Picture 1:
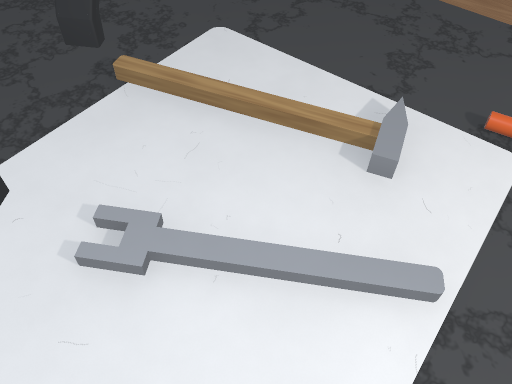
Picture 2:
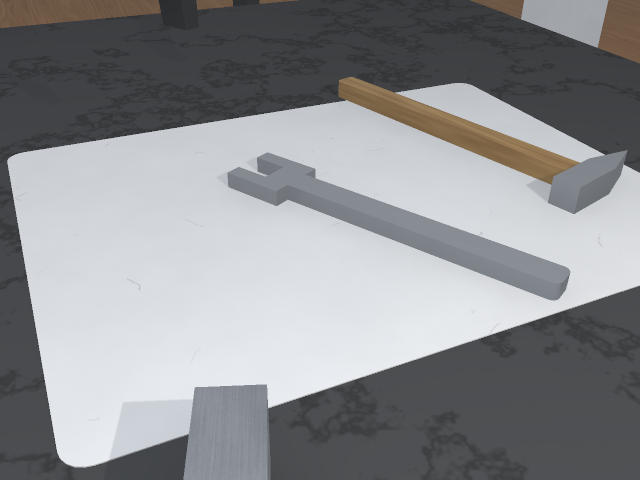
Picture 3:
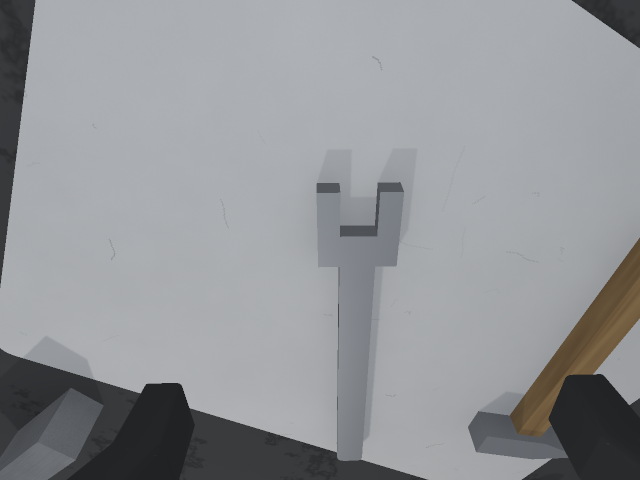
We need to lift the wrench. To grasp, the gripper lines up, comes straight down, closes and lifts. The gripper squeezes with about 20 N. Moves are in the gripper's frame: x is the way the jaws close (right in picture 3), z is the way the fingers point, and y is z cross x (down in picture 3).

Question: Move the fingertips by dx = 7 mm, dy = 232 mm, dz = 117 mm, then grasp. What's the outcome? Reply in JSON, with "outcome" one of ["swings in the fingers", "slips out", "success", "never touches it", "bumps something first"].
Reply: {"outcome": "slips out"}
